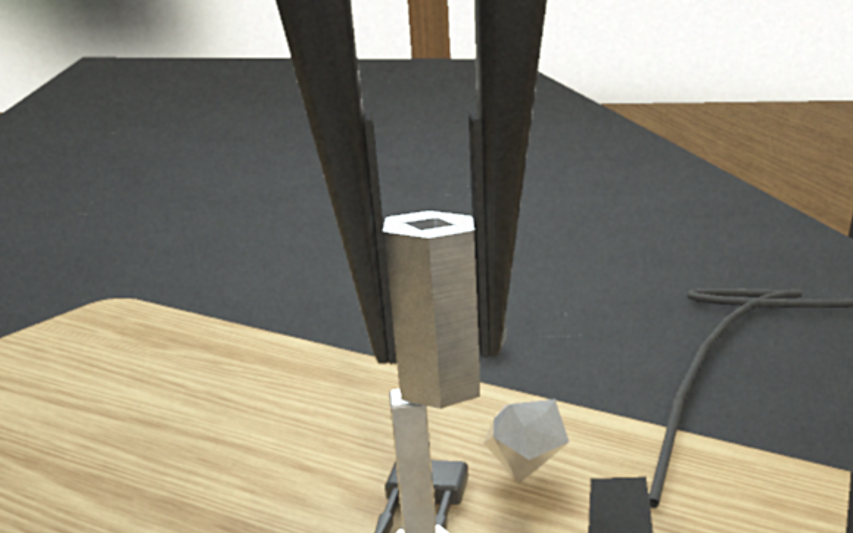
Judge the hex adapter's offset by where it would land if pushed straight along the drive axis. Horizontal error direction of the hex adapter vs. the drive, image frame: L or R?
R

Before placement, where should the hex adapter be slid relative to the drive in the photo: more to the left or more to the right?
It should be slid more to the left.

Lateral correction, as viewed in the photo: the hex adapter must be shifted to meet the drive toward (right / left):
Left

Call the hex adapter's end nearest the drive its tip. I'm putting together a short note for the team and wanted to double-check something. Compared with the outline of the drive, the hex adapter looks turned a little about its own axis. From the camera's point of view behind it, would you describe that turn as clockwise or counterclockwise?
Counterclockwise

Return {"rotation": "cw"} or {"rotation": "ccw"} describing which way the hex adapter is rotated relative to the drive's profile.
{"rotation": "ccw"}

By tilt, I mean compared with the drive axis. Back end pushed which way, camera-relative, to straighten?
Toward the camera.

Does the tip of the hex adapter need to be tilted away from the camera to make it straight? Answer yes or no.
yes

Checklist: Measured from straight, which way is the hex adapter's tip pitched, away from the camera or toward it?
The tip is pitched 2.7° toward the camera.
